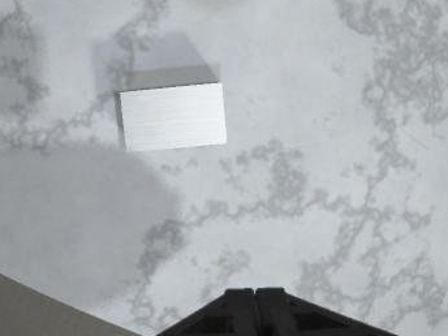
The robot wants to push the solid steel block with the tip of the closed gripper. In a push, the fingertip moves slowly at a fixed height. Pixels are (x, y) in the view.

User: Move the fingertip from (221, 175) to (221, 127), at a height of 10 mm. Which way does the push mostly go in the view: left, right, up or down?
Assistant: up

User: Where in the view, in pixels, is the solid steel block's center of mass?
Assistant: (174, 116)

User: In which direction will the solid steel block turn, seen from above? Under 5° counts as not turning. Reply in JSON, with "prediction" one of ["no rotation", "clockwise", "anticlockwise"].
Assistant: {"prediction": "anticlockwise"}
